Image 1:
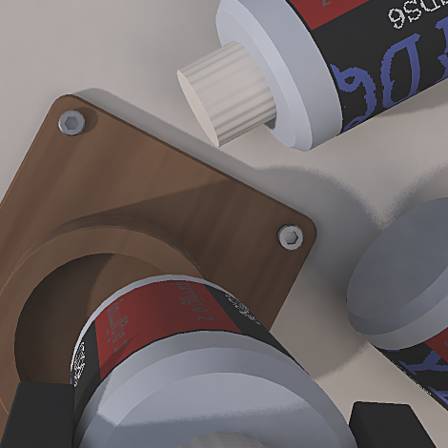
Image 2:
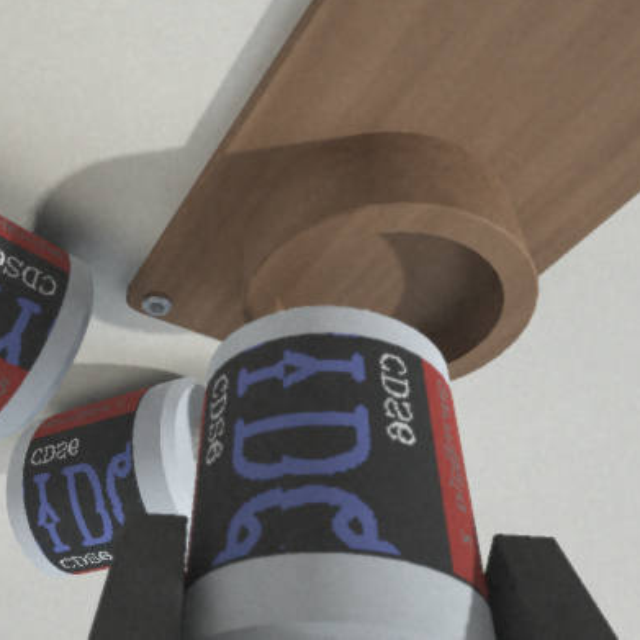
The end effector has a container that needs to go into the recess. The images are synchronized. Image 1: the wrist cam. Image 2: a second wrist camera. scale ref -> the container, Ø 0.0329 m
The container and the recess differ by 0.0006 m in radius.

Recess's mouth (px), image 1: [107, 346]
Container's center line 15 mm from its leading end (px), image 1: [184, 410]
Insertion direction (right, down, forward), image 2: [0.04, -0.67, 0.74]
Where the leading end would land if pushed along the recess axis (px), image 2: [319, 309]
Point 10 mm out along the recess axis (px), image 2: [396, 367]
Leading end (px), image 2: [324, 372]
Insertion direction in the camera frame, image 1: [-0.01, 0.03, 1.00]
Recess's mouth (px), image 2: [387, 312]
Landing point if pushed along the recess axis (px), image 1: [163, 348]
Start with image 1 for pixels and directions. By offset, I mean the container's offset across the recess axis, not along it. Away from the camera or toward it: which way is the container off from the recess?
away
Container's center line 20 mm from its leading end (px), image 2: [329, 511]
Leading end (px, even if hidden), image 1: [170, 371]
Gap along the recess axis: 11 mm
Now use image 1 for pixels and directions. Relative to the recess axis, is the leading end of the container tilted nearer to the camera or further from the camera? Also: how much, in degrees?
0°
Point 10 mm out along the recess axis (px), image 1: [108, 366]
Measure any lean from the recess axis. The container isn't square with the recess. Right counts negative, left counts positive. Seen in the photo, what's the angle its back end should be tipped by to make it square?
2°
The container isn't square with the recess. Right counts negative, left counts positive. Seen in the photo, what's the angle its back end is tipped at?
-2°
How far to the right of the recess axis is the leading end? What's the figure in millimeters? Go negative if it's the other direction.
10
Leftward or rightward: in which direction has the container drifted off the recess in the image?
Rightward
